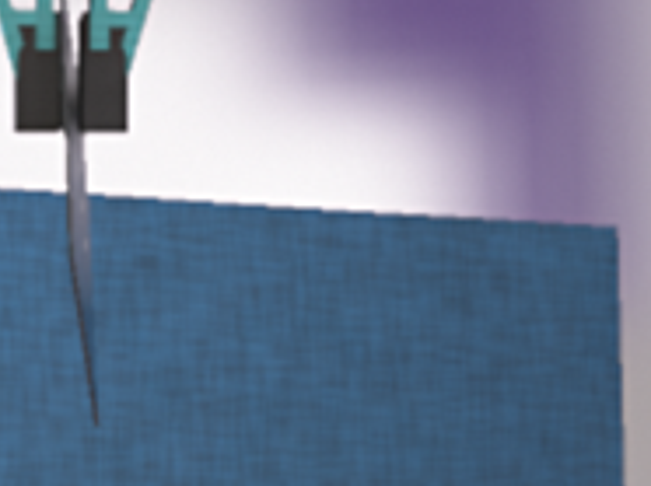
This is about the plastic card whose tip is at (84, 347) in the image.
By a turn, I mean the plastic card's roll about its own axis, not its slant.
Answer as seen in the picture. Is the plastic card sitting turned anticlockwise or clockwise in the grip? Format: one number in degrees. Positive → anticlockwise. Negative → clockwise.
8
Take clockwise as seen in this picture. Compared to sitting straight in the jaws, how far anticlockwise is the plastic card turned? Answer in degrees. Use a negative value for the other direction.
8
